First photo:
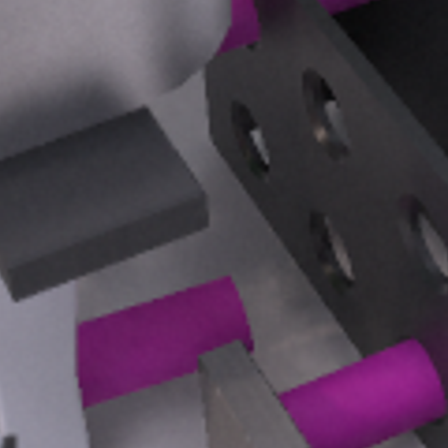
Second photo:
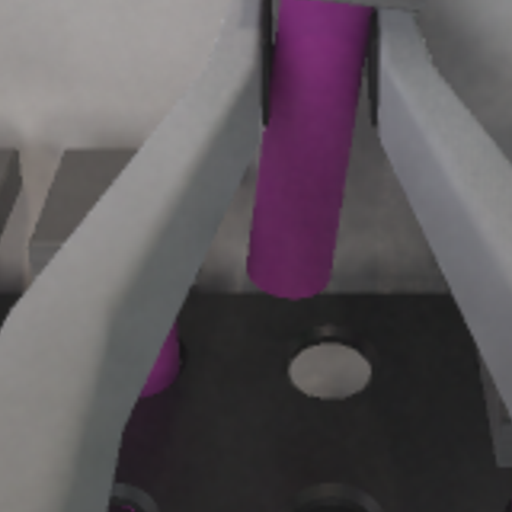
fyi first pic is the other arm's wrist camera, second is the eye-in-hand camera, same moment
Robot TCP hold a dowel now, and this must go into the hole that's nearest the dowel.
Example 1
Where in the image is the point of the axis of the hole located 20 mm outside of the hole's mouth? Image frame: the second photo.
[330, 261]
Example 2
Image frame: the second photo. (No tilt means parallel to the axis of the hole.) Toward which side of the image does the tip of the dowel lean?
Left
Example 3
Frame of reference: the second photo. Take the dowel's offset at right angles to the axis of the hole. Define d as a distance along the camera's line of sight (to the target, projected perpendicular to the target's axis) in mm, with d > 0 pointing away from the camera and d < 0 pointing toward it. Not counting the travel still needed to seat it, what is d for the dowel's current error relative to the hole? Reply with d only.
-1.7
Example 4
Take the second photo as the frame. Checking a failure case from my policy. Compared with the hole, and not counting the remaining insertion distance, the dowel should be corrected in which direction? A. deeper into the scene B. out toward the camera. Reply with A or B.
A
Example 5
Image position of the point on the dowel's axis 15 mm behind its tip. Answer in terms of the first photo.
[153, 342]
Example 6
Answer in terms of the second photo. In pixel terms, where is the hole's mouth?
[330, 360]
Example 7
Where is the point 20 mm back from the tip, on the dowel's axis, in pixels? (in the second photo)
[304, 158]
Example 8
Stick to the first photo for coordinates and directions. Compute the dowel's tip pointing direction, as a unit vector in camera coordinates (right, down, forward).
[0.94, -0.30, 0.14]
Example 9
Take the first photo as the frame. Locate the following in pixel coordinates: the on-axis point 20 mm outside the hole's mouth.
[223, 295]
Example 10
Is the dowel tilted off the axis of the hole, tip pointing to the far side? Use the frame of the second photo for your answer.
No
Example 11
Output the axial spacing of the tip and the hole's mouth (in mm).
19.9 mm
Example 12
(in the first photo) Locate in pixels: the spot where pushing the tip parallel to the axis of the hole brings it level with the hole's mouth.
[348, 270]
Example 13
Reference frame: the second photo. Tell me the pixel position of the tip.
[288, 270]
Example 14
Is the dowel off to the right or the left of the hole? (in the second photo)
It's off to the left.
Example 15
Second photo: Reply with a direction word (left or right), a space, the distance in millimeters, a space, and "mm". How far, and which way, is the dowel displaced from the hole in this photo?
left 6.6 mm
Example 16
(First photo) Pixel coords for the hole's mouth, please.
[330, 253]
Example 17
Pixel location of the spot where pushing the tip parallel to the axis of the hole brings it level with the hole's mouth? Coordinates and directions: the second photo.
[289, 369]
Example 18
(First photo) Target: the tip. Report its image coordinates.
[240, 314]
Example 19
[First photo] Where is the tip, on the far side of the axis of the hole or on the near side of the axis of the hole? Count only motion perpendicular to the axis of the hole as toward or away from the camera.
Near side
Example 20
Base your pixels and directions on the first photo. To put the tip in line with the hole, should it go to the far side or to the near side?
Far side
